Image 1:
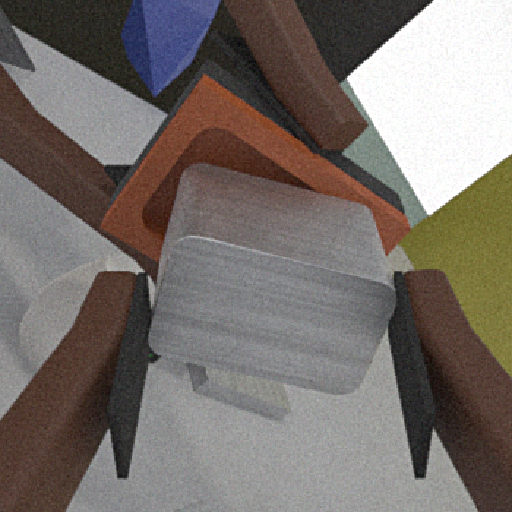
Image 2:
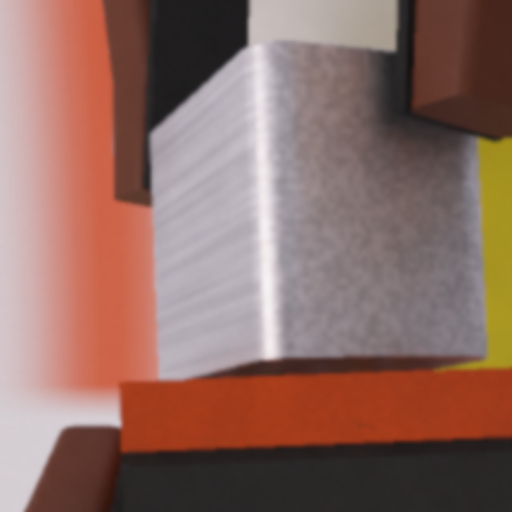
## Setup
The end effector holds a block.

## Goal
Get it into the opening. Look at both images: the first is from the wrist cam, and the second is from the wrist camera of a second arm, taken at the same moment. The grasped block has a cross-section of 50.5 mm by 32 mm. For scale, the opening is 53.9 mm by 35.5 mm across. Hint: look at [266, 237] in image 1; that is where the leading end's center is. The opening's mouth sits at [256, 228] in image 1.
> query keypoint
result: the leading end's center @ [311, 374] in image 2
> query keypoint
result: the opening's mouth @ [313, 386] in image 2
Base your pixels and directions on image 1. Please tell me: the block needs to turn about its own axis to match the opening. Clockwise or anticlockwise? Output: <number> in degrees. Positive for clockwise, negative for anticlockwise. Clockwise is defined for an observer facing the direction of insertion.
20

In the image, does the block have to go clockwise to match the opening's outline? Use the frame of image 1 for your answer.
Yes.

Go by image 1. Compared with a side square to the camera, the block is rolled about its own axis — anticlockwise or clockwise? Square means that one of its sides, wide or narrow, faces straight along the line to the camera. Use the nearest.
Clockwise

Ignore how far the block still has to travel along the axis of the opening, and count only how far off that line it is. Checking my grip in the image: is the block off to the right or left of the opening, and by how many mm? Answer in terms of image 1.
Right, 2.7 mm

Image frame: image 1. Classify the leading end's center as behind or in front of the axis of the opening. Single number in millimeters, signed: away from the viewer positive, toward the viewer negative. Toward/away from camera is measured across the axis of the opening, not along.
1.9

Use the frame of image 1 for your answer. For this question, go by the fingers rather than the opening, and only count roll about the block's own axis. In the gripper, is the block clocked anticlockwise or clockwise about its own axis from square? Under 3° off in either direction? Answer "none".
Clockwise

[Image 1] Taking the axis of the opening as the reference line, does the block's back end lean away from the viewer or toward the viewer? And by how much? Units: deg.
Away, 1°

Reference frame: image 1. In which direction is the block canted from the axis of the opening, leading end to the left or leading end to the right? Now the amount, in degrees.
Left, 1°

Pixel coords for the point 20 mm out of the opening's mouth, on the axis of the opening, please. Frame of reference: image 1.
[255, 266]

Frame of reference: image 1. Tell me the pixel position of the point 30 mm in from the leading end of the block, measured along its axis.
[269, 300]

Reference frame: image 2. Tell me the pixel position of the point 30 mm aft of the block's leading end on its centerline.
[302, 162]

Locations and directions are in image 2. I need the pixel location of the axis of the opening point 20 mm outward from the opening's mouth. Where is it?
[307, 241]

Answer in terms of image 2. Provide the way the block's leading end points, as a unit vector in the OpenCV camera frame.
[0.04, 1.00, -0.04]

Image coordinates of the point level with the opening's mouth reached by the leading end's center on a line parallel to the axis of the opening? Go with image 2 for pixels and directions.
[311, 387]

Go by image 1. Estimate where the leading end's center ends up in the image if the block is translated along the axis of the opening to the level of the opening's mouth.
[266, 234]
